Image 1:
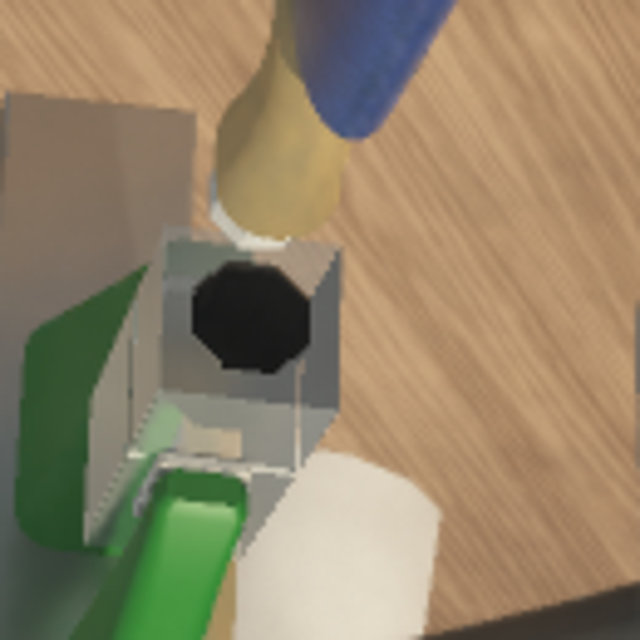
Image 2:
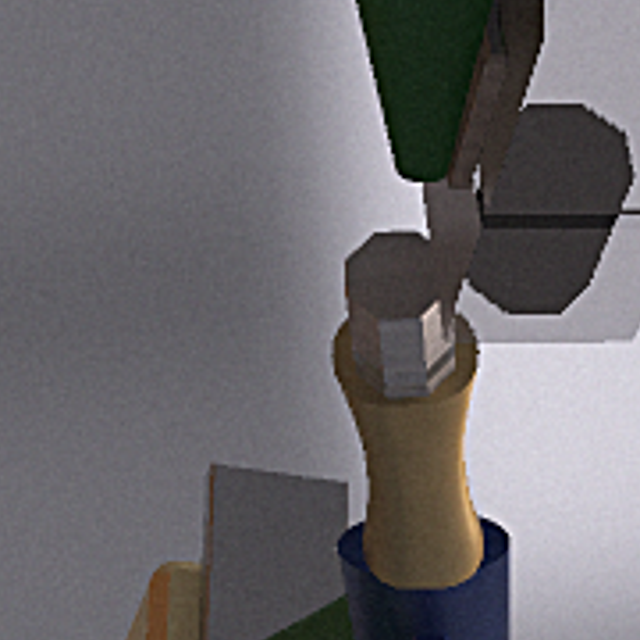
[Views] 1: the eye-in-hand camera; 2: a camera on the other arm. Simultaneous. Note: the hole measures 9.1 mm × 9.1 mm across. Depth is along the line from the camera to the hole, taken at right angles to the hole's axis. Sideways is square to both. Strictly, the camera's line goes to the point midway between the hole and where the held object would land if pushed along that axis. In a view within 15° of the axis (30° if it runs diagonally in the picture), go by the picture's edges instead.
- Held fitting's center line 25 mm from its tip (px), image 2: [410, 410]
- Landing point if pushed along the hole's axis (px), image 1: [257, 205]
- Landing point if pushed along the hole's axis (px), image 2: [399, 266]
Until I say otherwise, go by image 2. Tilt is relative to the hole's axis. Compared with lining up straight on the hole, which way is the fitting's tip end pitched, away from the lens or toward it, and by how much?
Toward the lens, 9°
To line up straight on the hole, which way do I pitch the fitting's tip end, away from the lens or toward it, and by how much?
Away from the lens, 9°
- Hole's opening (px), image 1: [251, 316]
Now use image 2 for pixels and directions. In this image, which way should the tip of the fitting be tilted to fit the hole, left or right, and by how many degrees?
Right, 9 degrees
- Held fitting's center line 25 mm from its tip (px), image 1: [294, 127]
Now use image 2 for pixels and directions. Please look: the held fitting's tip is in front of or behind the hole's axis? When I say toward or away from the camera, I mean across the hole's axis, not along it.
In front
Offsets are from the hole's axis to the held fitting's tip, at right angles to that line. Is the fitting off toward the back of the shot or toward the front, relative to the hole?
Toward the front
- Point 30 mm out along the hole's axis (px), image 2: [453, 455]
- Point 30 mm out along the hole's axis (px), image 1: [335, 159]
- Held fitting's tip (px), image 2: [397, 274]
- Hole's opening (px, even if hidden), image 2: [524, 263]
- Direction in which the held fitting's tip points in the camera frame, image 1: [0.12, 0.27, 0.96]
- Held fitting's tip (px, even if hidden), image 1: [259, 200]
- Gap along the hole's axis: 1.0 mm
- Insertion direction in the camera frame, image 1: [0.00, 0.45, 0.89]
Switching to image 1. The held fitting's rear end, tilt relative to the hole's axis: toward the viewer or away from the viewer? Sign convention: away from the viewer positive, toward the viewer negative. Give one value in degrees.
-13
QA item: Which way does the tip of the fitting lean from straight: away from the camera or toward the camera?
The tip leans 13° away from the camera.
